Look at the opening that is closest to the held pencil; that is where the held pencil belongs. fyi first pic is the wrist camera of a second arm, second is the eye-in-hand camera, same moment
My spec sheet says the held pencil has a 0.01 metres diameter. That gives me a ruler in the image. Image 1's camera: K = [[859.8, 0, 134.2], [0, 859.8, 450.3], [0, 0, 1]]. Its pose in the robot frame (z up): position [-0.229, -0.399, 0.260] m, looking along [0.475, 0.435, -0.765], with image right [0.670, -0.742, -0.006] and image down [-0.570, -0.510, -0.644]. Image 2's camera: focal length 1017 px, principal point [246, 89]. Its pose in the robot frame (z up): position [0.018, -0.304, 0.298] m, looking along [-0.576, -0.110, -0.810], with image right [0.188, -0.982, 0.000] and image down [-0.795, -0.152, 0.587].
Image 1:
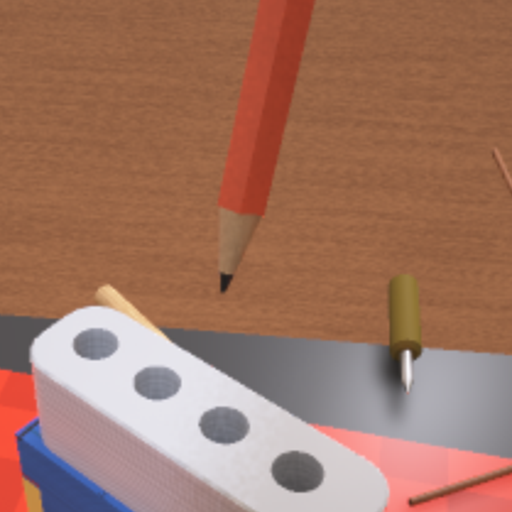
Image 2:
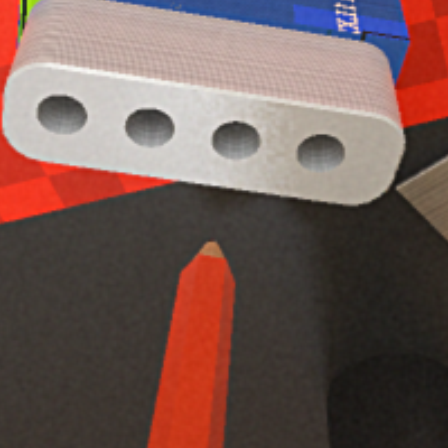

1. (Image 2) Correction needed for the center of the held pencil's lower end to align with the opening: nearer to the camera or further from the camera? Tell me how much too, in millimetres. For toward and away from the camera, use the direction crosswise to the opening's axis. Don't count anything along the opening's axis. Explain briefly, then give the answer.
Image 2: leading end at [212, 239], opening at [236, 140]
Image 1: leading end at [222, 292], opening at [224, 425]
Let g be the gap along the axis, d the offset away from image 2's camera, and s the offset to the right in image 2
s ≈ -4.3 mm
In image 2 it looks 19.4 mm out along the axis: 0.63 g + 0.78 d + 0.01 s = 19.4
In image 1 it looks 25.3 mm out along the axis: 0.67 g - 0.67 d - 0.31 s = 25.3
Solving: g = 33.6 mm, d = -2.2 mm
Final answer: 2.2 mm further
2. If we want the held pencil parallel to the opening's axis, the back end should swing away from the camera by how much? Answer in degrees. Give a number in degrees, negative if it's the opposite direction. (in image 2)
+20
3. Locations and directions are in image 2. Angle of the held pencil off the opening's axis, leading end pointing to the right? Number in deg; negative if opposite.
+2
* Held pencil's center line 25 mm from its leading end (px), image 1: [252, 159]
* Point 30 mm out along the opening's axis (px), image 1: [235, 320]
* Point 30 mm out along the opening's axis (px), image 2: [234, 234]
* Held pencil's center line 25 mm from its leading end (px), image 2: [205, 299]
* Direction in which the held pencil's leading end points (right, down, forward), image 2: [0.02, -0.27, 0.96]
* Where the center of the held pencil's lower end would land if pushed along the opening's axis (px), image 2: [216, 133]
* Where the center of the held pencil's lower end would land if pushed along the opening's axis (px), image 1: [211, 411]
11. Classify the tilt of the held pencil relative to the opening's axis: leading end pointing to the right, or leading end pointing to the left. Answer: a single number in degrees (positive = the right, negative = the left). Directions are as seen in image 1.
-7
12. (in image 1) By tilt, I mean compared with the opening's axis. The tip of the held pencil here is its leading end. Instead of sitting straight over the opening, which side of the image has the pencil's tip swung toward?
Left
